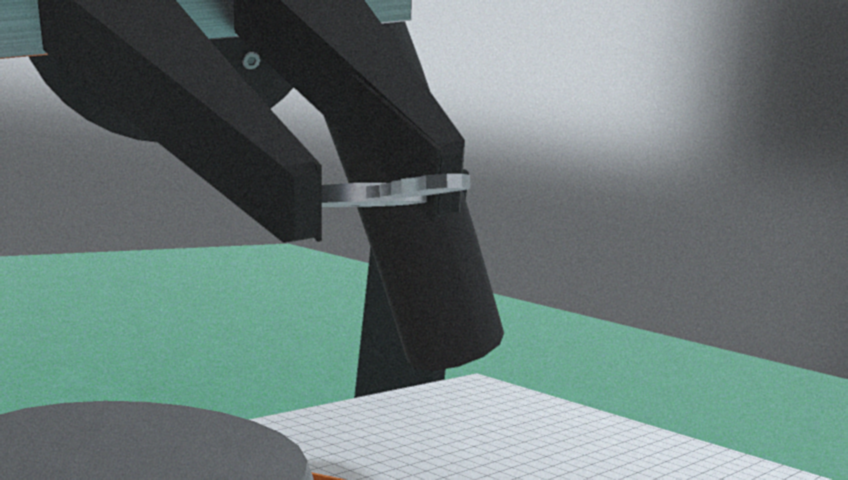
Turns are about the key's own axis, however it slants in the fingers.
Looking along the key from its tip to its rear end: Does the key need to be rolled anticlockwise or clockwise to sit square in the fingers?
Anticlockwise

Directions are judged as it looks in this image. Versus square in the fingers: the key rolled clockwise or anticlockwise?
Clockwise

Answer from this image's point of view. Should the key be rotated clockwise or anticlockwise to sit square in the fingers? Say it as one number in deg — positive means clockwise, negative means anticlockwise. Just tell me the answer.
-8
